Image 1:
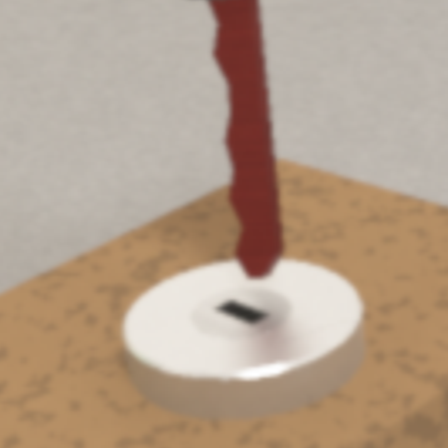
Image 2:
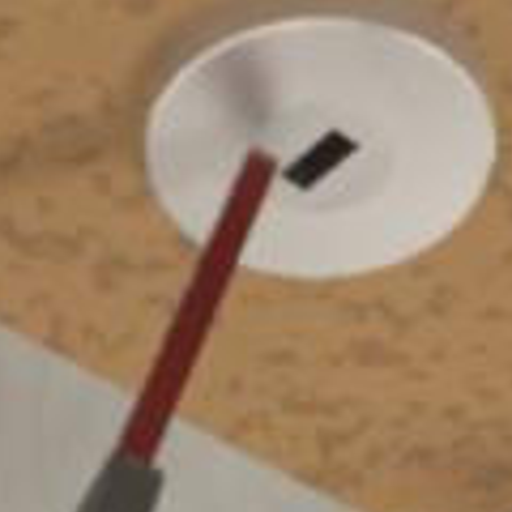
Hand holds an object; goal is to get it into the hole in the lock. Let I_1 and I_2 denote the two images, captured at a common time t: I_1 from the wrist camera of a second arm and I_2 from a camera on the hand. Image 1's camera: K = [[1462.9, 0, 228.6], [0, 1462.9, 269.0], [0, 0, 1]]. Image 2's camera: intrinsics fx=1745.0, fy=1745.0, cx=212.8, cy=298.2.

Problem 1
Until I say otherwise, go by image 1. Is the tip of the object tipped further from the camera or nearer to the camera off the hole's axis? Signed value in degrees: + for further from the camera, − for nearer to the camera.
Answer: -17.1

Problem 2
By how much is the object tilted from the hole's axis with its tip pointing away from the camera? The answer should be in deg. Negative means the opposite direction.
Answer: -17.1

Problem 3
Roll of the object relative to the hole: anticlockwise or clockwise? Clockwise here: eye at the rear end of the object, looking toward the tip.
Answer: Anticlockwise

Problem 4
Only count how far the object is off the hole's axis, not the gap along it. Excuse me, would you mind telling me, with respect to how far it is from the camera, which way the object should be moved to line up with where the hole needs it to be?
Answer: Nearer the camera
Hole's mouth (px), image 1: (241, 312)
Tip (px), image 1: (259, 277)
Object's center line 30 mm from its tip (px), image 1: (233, 29)
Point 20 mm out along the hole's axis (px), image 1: (222, 158)
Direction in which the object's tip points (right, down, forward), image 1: [0.11, 0.98, 0.16]
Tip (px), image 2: (261, 159)
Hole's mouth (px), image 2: (319, 160)
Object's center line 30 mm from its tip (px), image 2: (136, 446)
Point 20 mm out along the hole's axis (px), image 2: (325, 342)
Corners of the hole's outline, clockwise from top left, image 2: (277, 174), (333, 126), (362, 145), (305, 192)
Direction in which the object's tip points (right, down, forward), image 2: [0.31, -0.72, 0.62]
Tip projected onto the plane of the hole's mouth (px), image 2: (261, 142)
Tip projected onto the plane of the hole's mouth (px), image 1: (261, 292)

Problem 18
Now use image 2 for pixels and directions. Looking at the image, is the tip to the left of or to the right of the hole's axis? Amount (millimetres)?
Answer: Left, 4.7 mm

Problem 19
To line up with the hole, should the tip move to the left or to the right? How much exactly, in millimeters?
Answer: Right, 4.7 mm
